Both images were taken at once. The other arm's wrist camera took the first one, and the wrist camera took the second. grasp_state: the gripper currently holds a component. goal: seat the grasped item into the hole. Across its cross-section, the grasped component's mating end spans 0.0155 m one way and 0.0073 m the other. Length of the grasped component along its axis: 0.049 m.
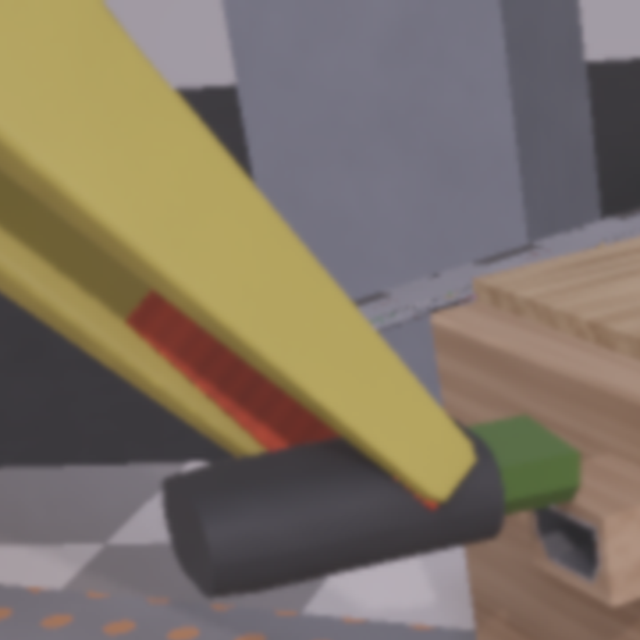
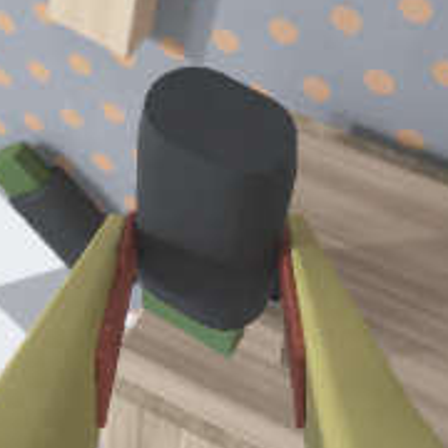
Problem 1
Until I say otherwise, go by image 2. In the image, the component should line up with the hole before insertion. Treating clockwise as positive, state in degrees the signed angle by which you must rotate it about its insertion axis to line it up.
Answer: -3.7°

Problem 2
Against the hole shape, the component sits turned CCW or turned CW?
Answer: CW

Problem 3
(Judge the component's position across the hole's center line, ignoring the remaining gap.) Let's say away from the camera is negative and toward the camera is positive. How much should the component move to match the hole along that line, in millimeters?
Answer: -10.1 mm

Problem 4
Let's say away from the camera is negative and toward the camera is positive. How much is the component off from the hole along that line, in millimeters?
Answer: +10.1 mm

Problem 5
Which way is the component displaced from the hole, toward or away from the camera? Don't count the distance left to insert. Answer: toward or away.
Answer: toward

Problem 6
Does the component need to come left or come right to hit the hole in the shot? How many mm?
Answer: Right, 6.9 mm

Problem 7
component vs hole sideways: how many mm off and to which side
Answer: 6.9 mm, left

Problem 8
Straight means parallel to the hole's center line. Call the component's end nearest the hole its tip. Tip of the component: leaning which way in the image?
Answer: Left

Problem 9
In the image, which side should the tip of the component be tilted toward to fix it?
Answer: Right

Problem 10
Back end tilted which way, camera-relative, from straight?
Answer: Toward the camera.

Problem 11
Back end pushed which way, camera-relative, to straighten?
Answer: Away from the camera.

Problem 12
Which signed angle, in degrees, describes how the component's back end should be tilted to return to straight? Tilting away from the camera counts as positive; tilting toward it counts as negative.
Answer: +4.4°
